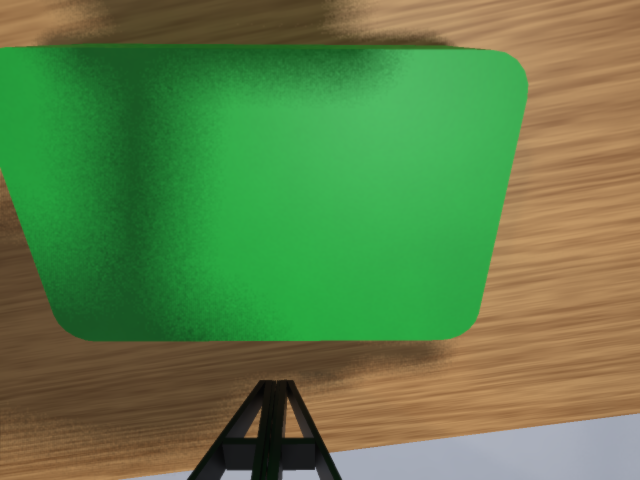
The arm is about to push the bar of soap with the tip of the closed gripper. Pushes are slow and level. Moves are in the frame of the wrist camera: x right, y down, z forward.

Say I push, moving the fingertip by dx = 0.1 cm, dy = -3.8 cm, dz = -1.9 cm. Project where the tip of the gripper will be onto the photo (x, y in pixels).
(272, 253)

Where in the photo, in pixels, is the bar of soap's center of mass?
(268, 195)

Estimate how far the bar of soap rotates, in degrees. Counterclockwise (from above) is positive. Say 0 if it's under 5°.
0
